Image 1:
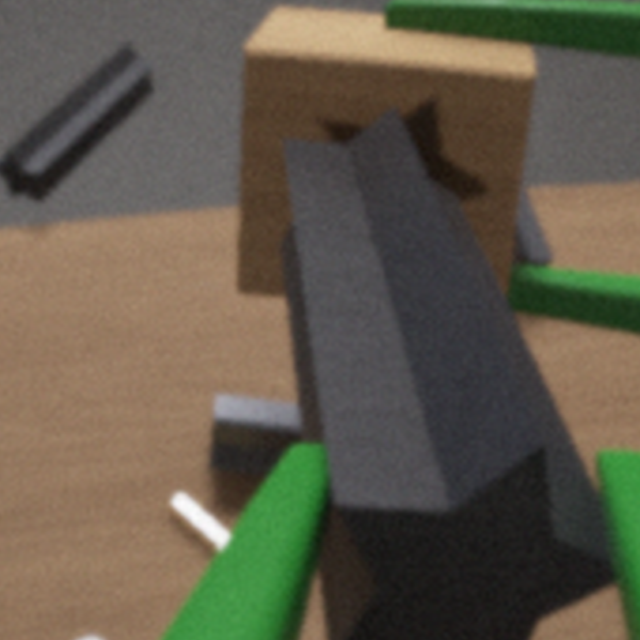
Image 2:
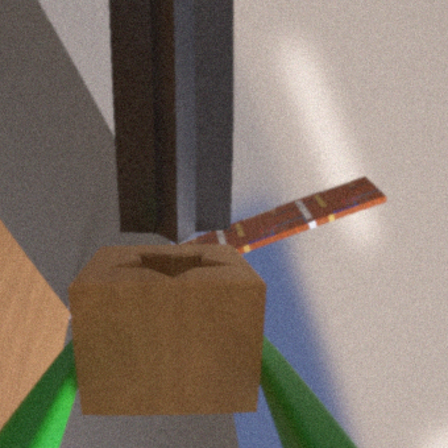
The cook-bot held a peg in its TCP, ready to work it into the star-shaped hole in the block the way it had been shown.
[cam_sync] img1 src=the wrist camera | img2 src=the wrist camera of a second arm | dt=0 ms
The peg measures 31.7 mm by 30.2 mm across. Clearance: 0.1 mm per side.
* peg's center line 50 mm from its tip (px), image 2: [171, 53]
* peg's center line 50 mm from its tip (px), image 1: [397, 324]

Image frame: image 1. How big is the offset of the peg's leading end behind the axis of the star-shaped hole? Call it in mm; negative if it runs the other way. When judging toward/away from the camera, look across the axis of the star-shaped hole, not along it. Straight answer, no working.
-0.4

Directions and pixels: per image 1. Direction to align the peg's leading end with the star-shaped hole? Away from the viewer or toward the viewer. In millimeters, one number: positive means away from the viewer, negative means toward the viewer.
0.4
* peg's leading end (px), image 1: [359, 192]
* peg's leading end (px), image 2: [174, 224]

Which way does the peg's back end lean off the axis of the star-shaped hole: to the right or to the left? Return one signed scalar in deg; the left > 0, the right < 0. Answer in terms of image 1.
-11.0

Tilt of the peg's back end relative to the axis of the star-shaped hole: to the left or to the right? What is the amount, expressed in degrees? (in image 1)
right, 11.0°
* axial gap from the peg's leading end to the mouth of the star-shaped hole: 9.9 mm
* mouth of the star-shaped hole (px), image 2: [171, 261]
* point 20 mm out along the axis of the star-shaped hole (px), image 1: [388, 223]
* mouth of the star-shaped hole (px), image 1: [395, 183]
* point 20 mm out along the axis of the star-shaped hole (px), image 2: [170, 192]
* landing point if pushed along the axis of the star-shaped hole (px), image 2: [175, 257]
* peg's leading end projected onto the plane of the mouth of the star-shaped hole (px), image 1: [364, 174]
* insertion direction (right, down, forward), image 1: [0.05, -0.51, 0.86]

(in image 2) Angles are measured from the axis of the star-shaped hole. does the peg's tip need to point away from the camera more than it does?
no

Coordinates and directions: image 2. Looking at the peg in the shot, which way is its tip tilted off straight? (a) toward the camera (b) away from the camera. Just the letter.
b
